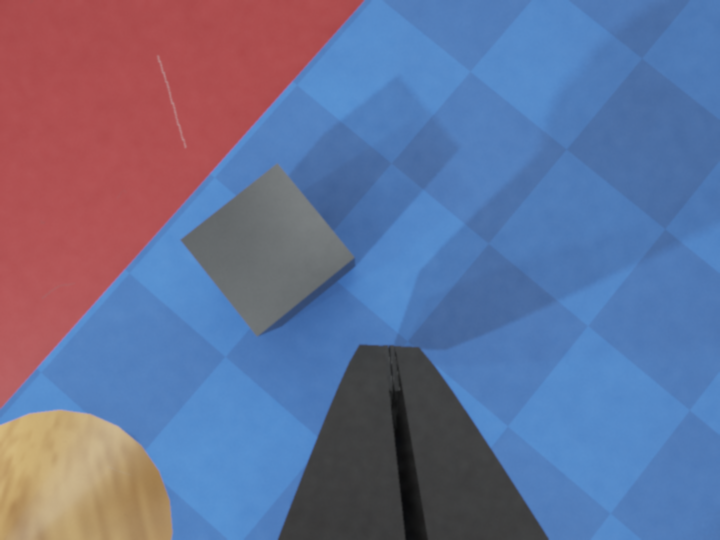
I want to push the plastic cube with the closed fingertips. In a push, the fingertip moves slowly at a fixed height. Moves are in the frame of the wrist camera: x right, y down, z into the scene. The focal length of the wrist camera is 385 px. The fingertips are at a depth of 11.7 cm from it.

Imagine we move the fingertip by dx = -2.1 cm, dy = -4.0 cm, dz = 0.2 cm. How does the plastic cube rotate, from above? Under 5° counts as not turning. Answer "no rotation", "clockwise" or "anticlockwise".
anticlockwise
